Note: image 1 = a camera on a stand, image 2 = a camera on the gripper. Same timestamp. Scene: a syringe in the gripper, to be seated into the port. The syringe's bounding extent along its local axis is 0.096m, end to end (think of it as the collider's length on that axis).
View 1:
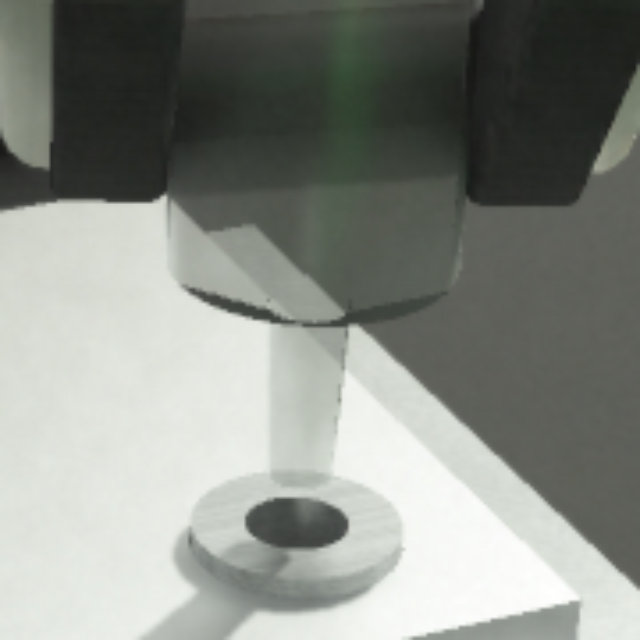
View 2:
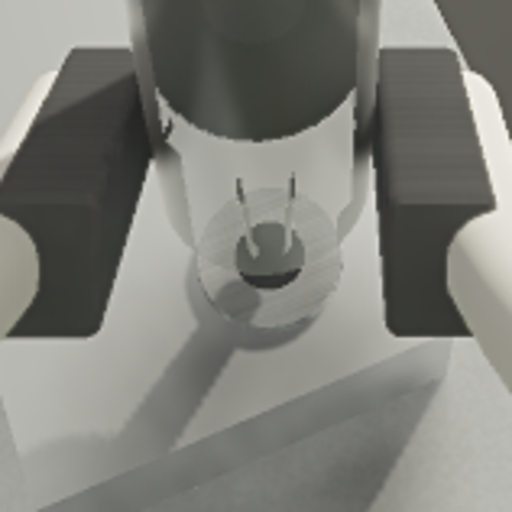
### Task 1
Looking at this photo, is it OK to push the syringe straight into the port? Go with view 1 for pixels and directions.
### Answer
Yes. It's lined up and straight, so guide it straight in.
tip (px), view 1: [299, 473]
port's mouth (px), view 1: [296, 523]
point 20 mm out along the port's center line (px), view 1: [312, 237]
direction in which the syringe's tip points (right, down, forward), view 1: [-0.01, 0.85, 0.52]
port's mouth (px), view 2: [269, 255]
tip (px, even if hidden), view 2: [269, 239]
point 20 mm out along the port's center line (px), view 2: [263, 166]
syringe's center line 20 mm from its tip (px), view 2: [263, 146]
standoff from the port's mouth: 4 mm
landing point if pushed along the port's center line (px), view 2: [270, 254]
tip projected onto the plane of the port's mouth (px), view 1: [297, 522]
